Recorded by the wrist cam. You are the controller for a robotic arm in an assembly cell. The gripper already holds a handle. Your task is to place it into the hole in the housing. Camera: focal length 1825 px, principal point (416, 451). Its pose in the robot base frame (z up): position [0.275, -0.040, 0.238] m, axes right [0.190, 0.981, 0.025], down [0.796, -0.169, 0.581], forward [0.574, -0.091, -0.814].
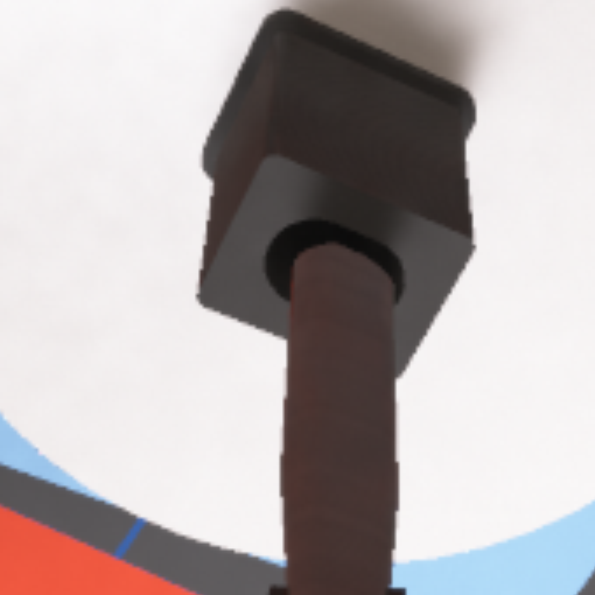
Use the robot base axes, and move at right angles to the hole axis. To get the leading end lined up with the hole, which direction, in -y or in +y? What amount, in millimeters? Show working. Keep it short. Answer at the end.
Move right ≈ -0.9 mm, along [0.23, 0.97, 0.00]
Move away from the camera ≈ 4.2 mm, along [0.97, -0.23, 0.00]
y: -0.9 × 0.97 + 4.2 × -0.23 = -1.8 mm
Final answer: -y, 1.8 mm
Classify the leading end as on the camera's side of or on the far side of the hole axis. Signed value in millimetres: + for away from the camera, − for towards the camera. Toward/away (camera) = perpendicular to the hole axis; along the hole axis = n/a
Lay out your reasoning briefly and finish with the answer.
Leading end at (343, 263), hole at (335, 272)
Gap along the axis ≈ 5.3 mm
Pushed straight in, it lands at (343, 241)
Its miss has a component of 31.2 px towards the camera
Scale that way ≈ 7.35 px/mm
Offset = 31.2 / 7.35 = 4.2 mm
Final answer: -4.2
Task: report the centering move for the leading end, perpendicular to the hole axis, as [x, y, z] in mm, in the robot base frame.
[3.9, -1.9, 0.0]
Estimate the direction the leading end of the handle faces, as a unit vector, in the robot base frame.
[0.00, 0.00, -1.00]
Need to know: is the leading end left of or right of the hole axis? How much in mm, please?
Right, 0.9 mm
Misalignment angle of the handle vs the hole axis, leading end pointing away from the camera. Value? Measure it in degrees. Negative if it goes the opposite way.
0
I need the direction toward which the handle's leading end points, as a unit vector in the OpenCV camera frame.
[-0.02, -0.58, 0.81]
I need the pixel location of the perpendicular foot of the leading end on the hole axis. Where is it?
(334, 295)
